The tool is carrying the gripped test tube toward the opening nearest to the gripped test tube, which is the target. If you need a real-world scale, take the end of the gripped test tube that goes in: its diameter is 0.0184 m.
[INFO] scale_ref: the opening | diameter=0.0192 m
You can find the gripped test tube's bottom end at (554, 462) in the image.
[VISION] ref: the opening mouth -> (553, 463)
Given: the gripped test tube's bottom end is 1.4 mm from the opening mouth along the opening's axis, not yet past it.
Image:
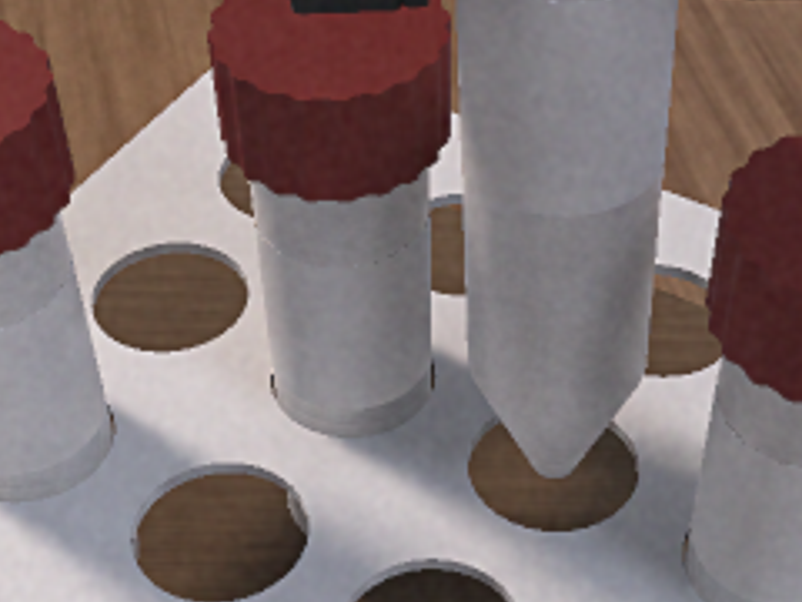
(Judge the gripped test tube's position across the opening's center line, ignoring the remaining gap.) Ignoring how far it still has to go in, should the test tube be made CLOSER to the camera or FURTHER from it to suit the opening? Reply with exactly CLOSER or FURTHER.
FURTHER
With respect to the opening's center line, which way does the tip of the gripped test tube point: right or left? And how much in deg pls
2° right
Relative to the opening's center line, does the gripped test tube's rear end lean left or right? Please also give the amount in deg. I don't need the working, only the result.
2° left
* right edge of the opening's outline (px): (639, 470)
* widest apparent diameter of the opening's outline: 172 px
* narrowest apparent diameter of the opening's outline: 130 px
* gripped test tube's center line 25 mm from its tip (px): (558, 295)
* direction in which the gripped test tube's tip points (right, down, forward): [0.03, 0.66, 0.75]
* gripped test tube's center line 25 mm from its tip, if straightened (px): (566, 299)
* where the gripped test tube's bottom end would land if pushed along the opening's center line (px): (553, 470)
